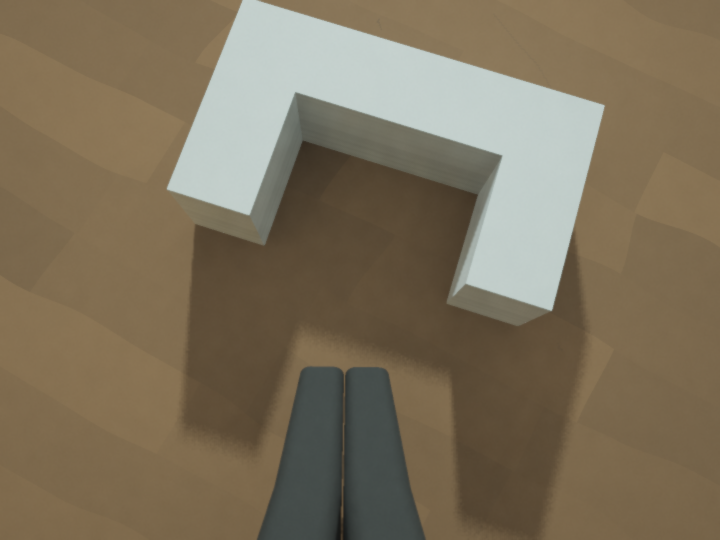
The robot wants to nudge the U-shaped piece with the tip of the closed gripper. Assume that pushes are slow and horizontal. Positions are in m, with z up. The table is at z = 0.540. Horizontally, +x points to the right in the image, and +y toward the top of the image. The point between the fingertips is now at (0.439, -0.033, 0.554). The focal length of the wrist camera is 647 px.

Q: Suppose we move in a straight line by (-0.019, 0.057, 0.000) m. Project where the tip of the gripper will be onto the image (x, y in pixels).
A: (256, 124)

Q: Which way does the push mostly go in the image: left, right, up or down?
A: up

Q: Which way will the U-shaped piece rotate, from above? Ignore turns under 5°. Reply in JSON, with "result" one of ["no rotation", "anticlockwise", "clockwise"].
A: {"result": "clockwise"}

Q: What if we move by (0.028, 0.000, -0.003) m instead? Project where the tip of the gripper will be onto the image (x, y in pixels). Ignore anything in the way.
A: (487, 405)

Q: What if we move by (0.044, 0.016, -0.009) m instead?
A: (555, 329)

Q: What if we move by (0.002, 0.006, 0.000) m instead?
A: (357, 370)

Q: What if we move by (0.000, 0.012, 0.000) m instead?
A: (344, 344)

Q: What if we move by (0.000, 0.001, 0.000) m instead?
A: (344, 397)

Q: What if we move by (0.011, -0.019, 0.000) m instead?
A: (402, 512)
